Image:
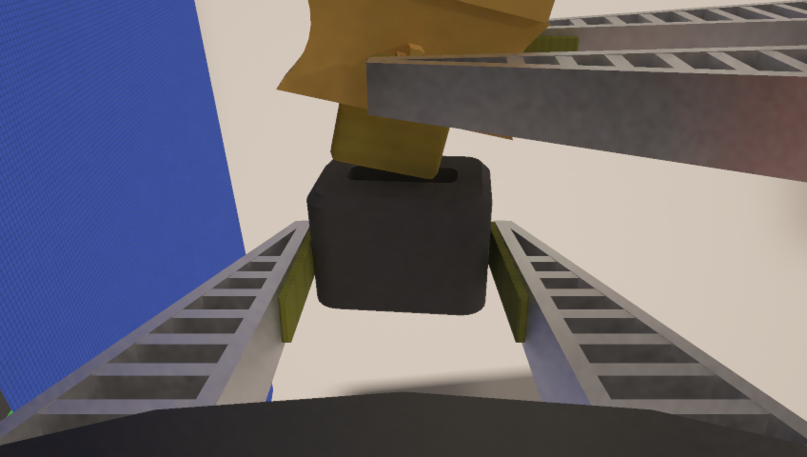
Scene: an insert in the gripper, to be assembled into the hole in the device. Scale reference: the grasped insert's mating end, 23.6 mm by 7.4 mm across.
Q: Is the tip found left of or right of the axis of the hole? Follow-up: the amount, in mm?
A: left, 4 mm
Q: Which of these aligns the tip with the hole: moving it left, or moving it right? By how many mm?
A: right, 4 mm
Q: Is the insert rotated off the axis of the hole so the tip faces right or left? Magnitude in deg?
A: left, 14°
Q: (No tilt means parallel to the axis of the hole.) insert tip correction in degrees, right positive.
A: 14
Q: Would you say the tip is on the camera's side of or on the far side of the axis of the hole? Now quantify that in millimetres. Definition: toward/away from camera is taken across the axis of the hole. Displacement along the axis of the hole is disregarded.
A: camera's side, 2 mm
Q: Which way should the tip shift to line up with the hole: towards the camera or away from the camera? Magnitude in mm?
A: away, 2 mm
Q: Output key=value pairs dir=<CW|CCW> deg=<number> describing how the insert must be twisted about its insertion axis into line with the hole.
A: dir=CW deg=10
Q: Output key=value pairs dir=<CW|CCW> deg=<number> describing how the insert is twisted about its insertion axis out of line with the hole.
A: dir=CCW deg=10
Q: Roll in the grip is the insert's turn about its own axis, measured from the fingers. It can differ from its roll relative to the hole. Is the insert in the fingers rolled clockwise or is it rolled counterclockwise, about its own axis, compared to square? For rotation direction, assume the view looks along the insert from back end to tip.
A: counterclockwise
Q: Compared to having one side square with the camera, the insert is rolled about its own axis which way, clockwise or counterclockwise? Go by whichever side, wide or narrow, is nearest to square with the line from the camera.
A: counterclockwise
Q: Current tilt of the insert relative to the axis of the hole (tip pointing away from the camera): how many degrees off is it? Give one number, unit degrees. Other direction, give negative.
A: -3
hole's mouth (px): (402, 173)
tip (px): (383, 164)
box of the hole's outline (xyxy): [344, 165, 457, 183]
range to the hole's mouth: 12.5 cm
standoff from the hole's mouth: 3 mm
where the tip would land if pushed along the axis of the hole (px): (383, 177)
